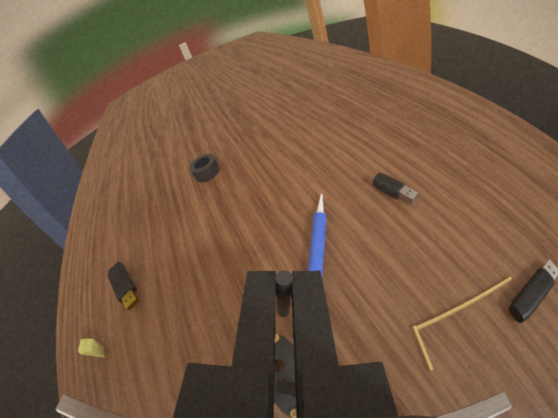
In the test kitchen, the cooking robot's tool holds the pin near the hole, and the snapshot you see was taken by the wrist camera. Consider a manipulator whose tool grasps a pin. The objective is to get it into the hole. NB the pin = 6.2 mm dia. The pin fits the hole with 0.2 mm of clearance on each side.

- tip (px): (283, 311)
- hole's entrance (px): (278, 364)
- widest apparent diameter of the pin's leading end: 13 px
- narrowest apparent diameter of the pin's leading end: 12 px
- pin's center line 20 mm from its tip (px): (283, 296)
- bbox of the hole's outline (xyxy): [271, 358, 284, 371]
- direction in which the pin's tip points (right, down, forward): [0.00, 0.64, 0.77]
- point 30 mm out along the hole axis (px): (260, 354)
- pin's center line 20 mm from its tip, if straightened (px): (272, 295)
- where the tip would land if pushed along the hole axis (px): (290, 321)
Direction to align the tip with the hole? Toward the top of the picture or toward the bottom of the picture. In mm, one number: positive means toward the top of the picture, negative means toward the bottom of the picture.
-24.1
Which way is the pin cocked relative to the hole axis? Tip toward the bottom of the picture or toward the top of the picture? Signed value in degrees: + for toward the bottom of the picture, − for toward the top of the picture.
-1
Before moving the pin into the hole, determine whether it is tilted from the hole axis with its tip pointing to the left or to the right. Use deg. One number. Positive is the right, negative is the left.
-14
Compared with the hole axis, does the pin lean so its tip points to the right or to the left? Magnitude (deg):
left, 14°
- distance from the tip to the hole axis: 25.0 mm
